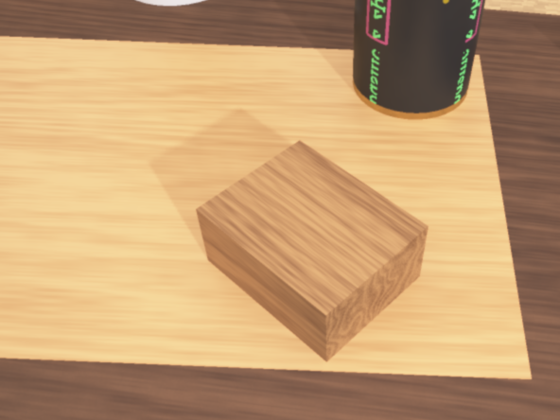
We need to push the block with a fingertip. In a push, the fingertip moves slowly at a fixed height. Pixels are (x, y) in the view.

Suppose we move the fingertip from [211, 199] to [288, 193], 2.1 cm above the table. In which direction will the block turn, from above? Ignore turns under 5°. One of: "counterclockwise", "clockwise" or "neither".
clockwise
